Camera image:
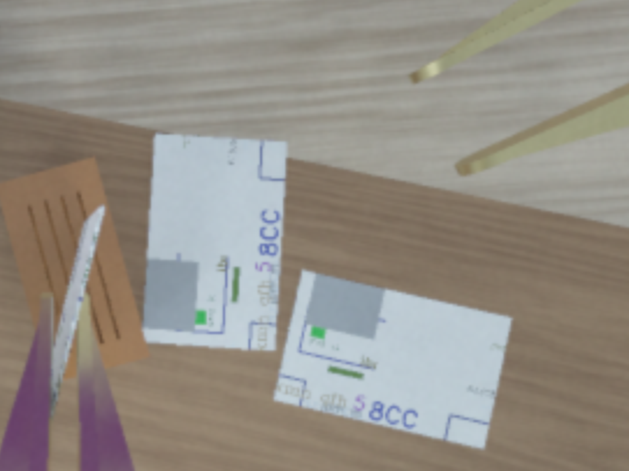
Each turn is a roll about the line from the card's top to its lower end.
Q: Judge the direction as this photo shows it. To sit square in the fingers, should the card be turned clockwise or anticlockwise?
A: Anticlockwise

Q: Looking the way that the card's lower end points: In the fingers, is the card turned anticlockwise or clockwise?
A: Clockwise

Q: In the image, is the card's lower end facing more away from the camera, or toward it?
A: Away

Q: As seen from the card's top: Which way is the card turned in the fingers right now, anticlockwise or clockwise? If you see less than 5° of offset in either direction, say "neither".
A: Clockwise
